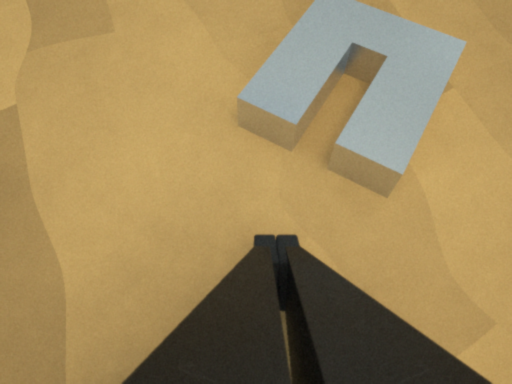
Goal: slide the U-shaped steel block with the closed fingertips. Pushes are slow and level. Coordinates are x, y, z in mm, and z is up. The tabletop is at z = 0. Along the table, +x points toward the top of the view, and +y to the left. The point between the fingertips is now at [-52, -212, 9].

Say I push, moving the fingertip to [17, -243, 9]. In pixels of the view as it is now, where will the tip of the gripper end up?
[342, 107]

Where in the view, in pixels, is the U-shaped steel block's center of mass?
[355, 80]

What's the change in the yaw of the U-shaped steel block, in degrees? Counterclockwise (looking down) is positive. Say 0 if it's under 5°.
0
